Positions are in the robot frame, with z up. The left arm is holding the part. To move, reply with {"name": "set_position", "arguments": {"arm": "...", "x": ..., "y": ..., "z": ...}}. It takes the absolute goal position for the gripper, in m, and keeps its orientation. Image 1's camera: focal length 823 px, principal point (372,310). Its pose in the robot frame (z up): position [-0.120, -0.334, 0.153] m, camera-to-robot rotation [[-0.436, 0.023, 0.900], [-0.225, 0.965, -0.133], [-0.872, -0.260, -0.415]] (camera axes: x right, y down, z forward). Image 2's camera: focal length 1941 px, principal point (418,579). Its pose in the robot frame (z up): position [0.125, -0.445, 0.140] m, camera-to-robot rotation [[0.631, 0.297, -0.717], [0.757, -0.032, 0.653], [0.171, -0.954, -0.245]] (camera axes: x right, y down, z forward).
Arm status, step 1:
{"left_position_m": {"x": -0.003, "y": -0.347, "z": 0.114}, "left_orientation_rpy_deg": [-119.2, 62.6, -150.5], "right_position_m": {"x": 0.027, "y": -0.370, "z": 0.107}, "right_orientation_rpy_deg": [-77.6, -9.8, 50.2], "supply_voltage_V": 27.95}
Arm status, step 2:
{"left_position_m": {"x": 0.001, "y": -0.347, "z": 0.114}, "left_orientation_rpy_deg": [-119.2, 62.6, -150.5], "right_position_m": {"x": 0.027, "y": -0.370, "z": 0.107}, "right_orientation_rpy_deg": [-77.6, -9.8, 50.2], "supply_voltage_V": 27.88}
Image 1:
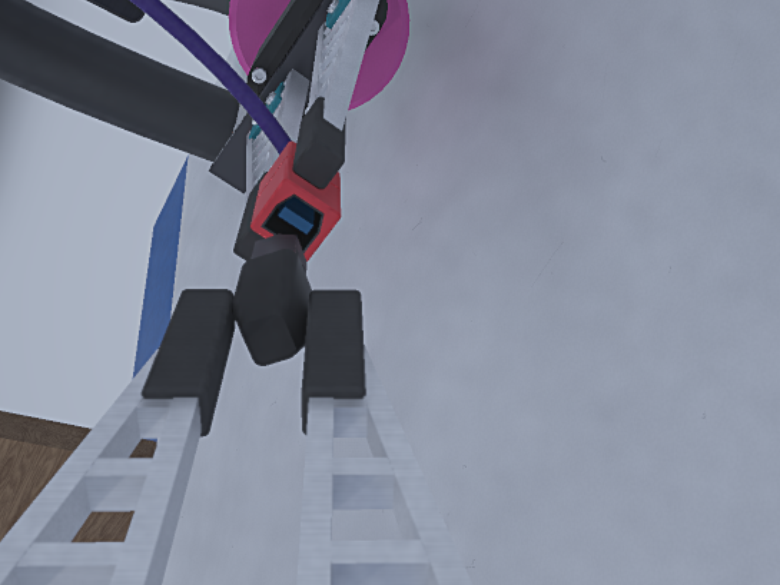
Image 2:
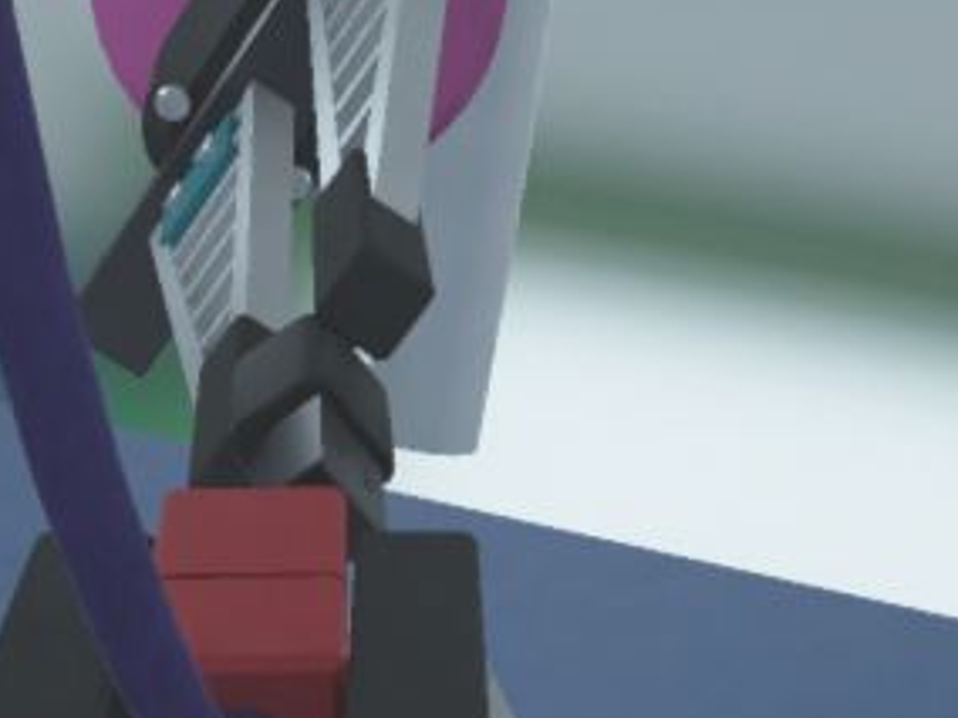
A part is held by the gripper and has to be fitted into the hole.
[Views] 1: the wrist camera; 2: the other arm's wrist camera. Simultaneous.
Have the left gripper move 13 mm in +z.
{"name": "set_position", "arguments": {"arm": "left", "x": 0.001, "y": -0.347, "z": 0.127}}
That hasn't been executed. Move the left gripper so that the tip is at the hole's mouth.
{"name": "set_position", "arguments": {"arm": "left", "x": 0.005, "y": -0.354, "z": 0.112}}
